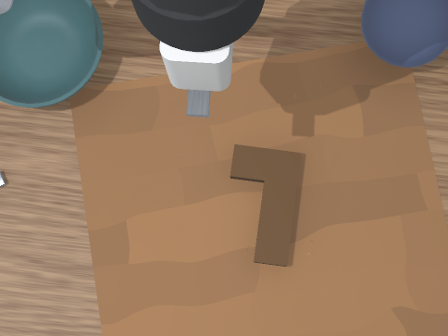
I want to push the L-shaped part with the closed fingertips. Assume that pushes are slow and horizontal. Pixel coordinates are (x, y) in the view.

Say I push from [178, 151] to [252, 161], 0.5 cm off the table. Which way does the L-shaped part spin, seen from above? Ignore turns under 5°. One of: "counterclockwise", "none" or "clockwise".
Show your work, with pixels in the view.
In the view, it goes mostly right.
The center of mass is at [270, 197].
The push's line passes above the center of mass.
Pushing right, above the center of mass, turns it clockwise.
Answer: clockwise
